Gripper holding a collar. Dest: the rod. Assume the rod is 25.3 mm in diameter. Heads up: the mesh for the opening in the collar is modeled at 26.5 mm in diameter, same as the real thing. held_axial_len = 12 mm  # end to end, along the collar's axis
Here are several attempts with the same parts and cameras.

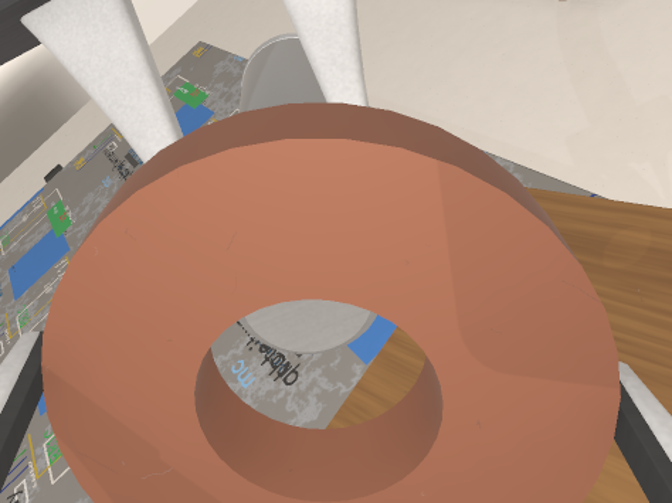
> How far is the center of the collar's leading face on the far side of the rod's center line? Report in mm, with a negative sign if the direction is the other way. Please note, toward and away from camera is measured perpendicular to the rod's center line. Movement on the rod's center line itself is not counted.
-12
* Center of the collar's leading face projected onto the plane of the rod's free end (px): (308, 232)
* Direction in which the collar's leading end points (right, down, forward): [0.13, -0.36, 0.93]

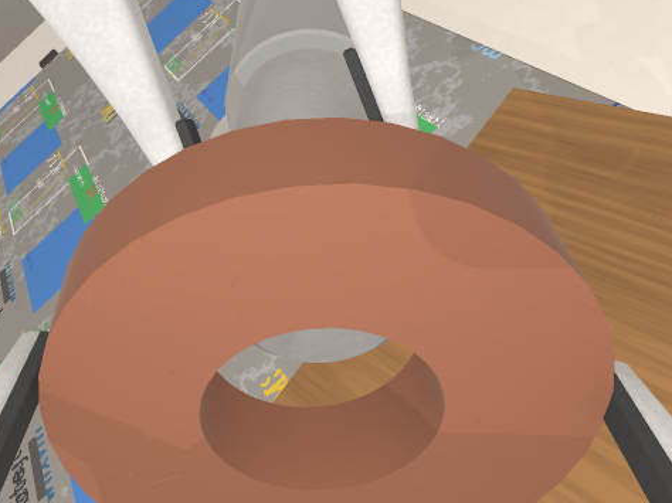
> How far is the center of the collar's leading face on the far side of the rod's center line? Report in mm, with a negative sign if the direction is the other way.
2
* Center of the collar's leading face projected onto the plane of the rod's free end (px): (310, 313)
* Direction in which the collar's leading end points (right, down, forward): [0.01, -0.54, 0.84]

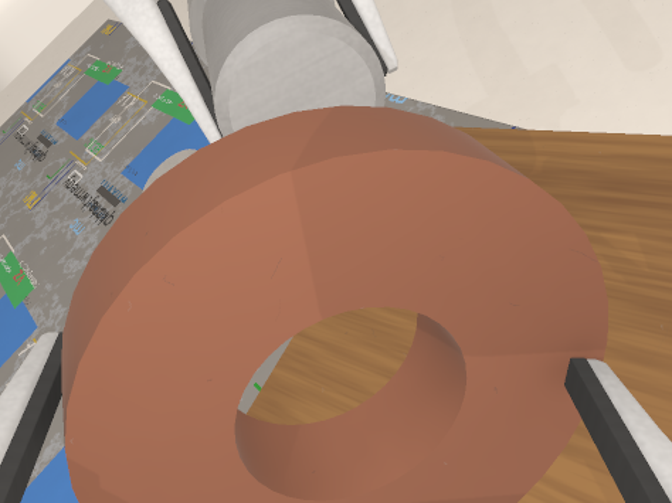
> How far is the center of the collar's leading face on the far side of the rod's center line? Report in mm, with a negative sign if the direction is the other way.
19
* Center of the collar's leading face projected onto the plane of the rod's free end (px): (285, 230)
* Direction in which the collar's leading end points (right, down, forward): [-0.22, -0.41, 0.89]

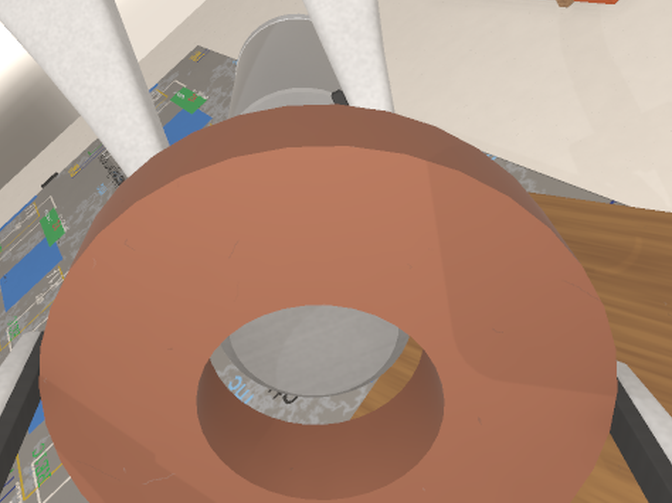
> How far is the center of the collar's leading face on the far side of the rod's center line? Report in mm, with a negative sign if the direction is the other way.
0
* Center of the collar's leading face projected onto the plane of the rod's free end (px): (312, 328)
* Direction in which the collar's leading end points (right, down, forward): [0.07, -0.39, 0.92]

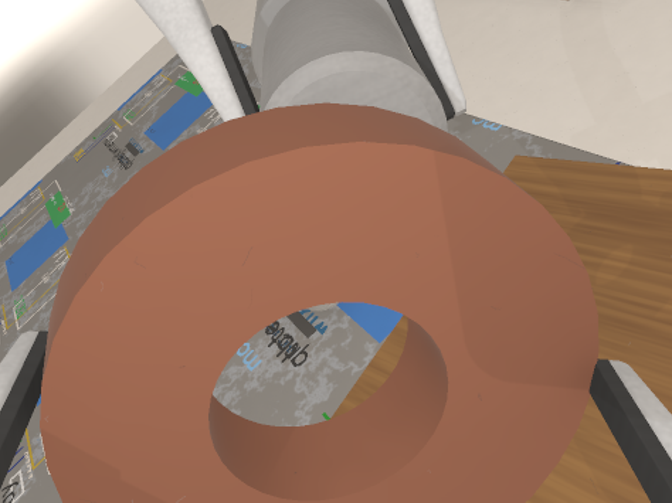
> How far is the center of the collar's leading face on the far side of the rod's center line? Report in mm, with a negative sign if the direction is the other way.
18
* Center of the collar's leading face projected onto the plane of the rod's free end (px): (300, 270)
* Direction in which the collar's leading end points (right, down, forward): [-0.14, -0.38, 0.92]

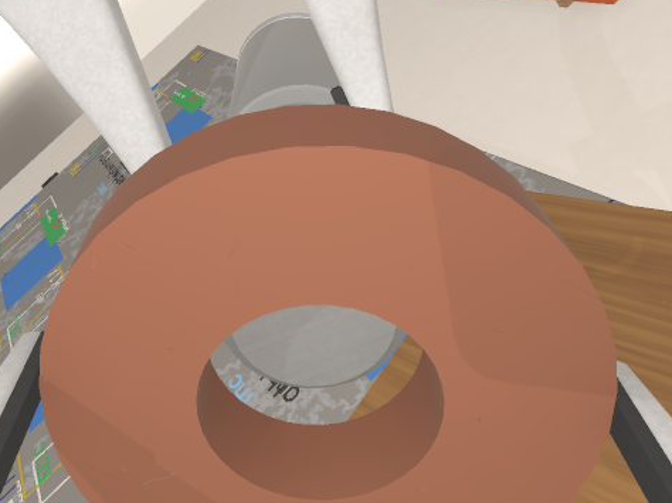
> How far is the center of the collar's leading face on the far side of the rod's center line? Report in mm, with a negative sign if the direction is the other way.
0
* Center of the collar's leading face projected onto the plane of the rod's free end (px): (312, 319)
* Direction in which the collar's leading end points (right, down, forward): [0.07, -0.39, 0.92]

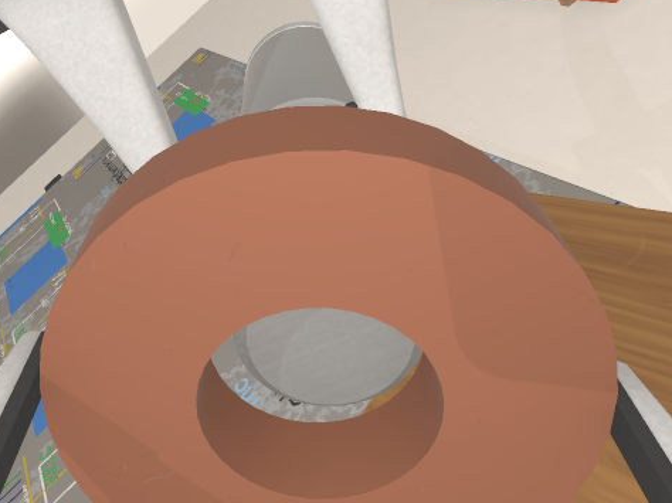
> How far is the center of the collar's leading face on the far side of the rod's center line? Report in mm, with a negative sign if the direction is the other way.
-2
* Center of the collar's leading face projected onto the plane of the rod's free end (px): (313, 323)
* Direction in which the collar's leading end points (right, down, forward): [0.08, -0.41, 0.91]

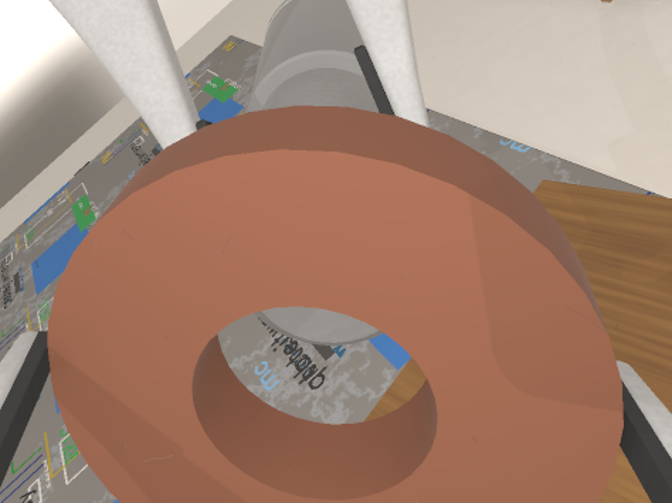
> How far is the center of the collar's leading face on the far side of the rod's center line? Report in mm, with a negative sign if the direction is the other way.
5
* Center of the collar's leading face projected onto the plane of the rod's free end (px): (322, 309)
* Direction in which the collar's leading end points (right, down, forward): [0.23, -0.41, 0.88]
